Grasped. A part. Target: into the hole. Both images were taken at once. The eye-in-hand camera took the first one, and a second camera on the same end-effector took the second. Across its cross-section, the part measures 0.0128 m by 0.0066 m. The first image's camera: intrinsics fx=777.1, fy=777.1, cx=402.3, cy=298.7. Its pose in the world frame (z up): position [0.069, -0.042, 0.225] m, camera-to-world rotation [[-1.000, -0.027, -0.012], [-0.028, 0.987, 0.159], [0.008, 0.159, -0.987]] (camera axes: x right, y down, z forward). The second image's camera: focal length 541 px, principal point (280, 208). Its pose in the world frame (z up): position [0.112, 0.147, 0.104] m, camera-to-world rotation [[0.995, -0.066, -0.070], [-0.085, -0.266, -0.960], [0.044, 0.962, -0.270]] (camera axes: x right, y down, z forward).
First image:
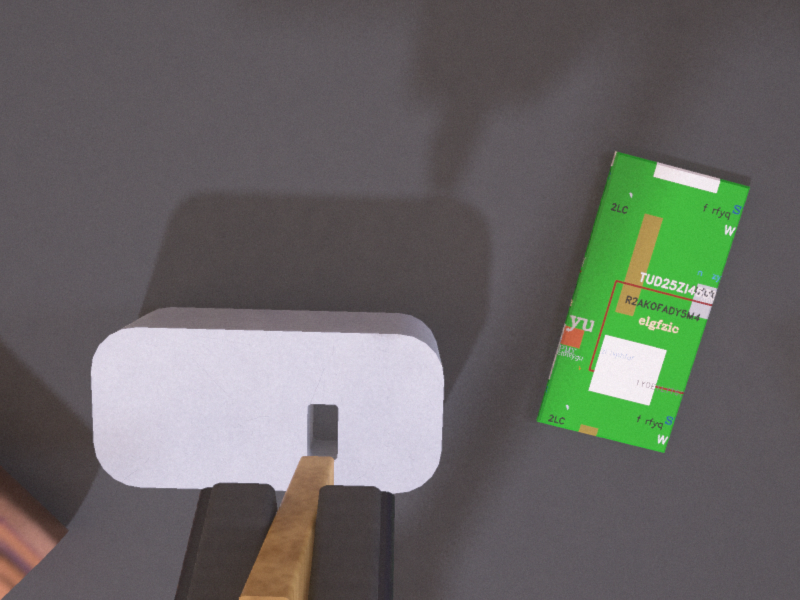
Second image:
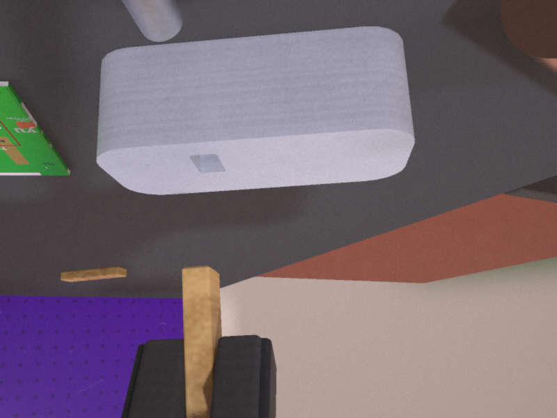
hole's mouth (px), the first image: (322, 432)
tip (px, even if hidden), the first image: (317, 487)
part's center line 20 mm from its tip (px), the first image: (301, 532)
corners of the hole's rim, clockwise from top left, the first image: (307, 403), (338, 404), (337, 460), (306, 459)
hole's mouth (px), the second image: (208, 163)
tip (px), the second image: (201, 269)
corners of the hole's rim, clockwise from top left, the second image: (188, 155), (216, 153), (226, 171), (200, 173)
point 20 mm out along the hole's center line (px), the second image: (208, 239)
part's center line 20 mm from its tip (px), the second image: (204, 355)
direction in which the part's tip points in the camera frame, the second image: [-0.07, -0.96, 0.26]
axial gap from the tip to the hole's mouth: 27.8 mm
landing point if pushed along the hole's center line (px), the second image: (200, 162)
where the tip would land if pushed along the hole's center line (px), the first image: (329, 438)
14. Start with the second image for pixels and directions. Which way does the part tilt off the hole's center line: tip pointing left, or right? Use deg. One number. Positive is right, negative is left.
-2
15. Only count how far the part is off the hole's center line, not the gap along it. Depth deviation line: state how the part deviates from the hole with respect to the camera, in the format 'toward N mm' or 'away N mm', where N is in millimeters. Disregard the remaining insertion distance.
toward 1.1 mm
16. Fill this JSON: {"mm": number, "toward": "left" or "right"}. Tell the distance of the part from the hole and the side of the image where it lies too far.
{"mm": 1.9, "toward": "left"}
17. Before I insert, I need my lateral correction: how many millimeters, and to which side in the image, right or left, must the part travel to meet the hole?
1.9 mm, right
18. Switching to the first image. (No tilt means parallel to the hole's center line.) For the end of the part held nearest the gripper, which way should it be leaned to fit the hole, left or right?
right
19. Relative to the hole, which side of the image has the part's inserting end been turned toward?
Right
